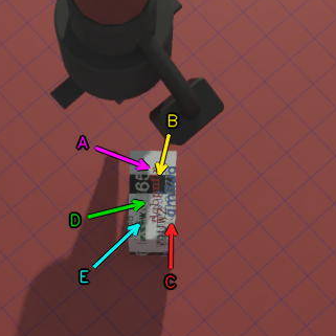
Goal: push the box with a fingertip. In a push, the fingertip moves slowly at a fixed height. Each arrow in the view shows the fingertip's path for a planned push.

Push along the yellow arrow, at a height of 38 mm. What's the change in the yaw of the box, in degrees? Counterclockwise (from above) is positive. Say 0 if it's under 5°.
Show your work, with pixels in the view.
The push goes from (168, 135) to (159, 173).
In the view, it goes mostly down.
The center of mass is at (152, 205).
The push's line passes through the center of mass.
Pushing down, through the center of mass, slides it with almost no turn.
Answer: 0
